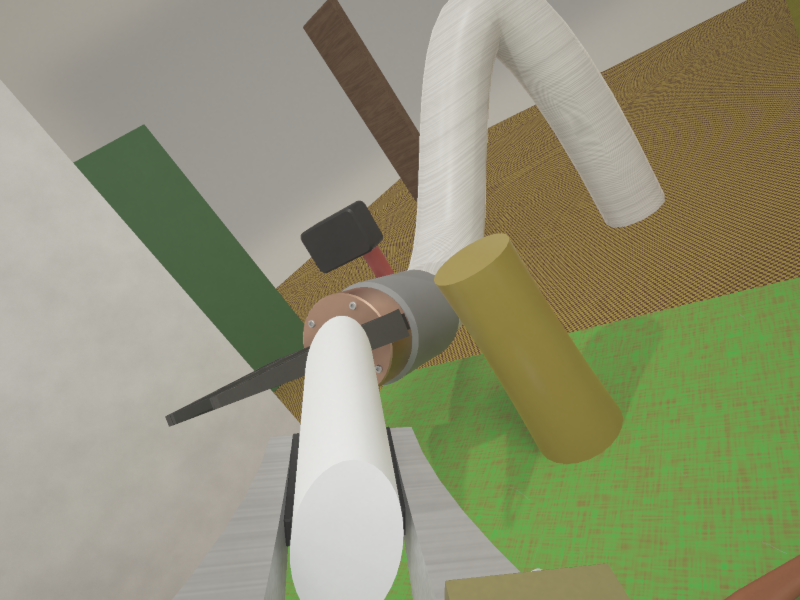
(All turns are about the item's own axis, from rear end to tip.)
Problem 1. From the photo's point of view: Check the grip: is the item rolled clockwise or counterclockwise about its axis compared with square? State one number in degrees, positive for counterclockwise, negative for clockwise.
-5.3
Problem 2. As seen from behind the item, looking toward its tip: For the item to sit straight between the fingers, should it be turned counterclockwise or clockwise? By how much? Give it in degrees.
Counterclockwise, 5.3°
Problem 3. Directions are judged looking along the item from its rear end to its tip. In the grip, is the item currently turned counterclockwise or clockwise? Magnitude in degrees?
Clockwise, 5.3°
